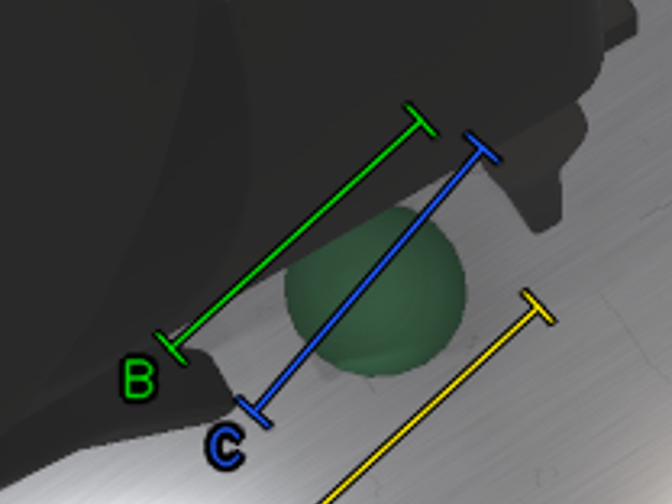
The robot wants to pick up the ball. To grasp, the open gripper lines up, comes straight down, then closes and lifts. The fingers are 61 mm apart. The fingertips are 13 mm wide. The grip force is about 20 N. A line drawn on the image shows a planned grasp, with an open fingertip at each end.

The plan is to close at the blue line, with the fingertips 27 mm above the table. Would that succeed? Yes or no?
No
